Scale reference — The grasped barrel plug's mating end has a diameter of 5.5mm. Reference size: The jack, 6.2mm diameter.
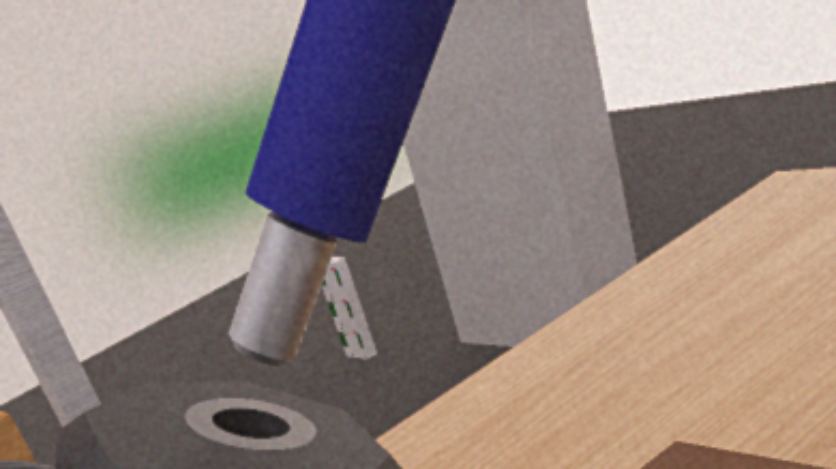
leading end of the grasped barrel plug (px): [259, 355]
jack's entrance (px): [251, 423]
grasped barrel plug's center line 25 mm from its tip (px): [375, 16]
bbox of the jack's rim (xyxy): [211, 408, 289, 439]
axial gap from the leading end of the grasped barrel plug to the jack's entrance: 5.0 mm
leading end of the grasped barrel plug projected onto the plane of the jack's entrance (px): [252, 414]
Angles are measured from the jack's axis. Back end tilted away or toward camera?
away
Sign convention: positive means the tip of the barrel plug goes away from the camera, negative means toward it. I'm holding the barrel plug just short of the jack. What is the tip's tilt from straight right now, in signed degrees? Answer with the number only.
-4
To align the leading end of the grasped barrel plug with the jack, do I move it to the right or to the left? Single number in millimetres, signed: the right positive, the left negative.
0.0
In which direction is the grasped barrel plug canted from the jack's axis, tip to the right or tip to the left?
left
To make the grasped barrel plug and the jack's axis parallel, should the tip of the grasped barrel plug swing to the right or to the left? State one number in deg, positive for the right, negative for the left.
12
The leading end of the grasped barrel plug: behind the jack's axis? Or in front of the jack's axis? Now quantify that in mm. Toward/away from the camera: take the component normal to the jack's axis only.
behind, 1.9 mm
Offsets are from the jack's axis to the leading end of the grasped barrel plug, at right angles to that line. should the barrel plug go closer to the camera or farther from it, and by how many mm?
closer to the camera, 1.9 mm
